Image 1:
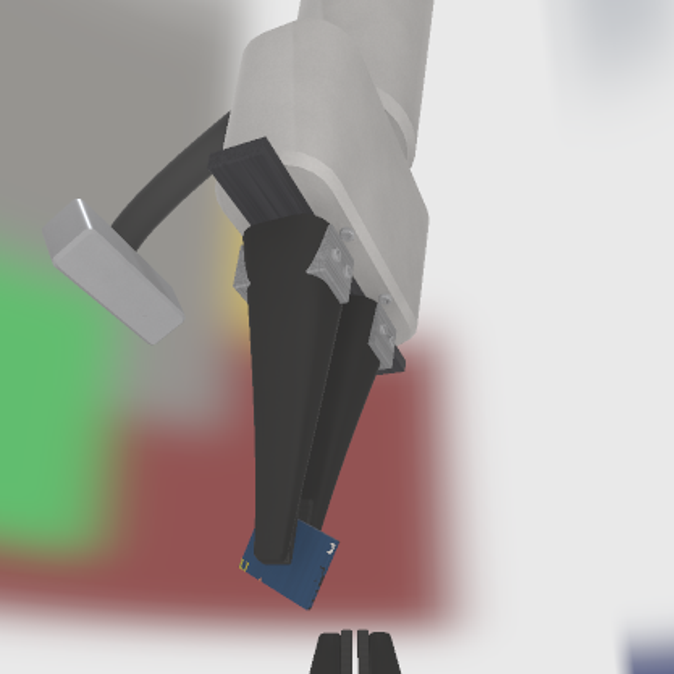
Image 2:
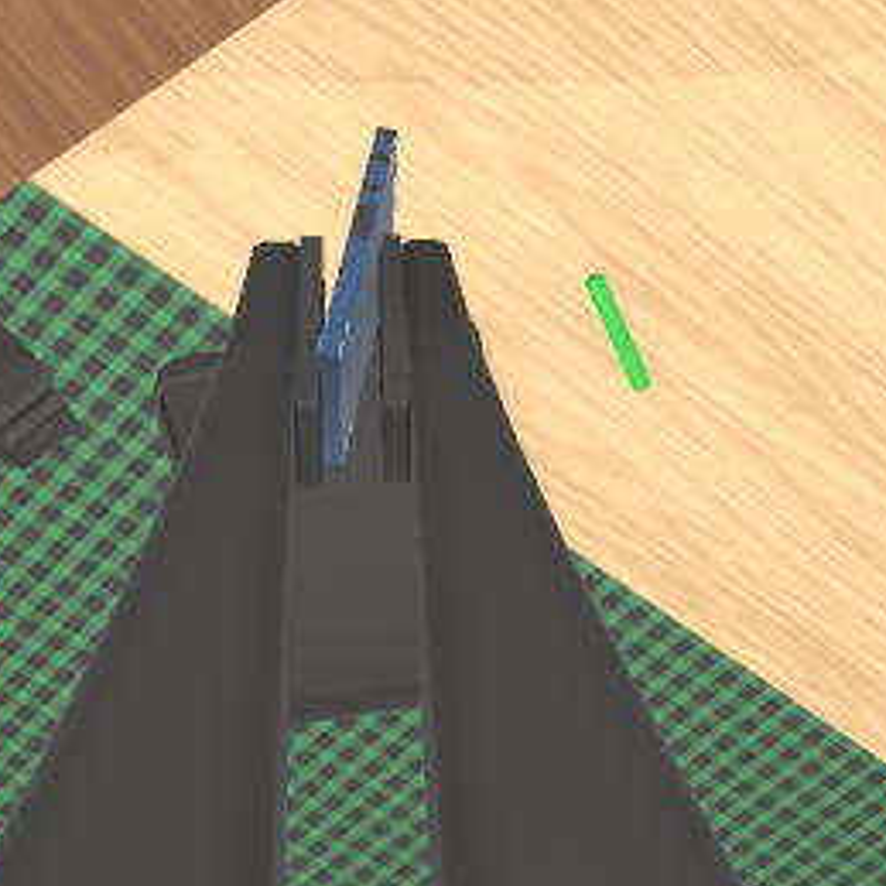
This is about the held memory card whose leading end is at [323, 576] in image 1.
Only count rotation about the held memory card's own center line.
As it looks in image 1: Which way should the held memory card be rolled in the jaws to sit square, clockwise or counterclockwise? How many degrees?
clockwise, 14°
